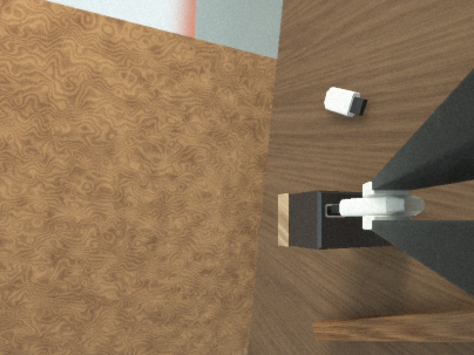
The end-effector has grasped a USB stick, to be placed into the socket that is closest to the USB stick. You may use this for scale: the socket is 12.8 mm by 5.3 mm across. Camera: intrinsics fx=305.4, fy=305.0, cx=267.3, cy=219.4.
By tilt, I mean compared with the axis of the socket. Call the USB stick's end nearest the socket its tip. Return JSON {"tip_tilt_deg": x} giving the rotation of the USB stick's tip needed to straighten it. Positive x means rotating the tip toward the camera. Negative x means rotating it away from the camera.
{"tip_tilt_deg": 2}

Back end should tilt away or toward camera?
away
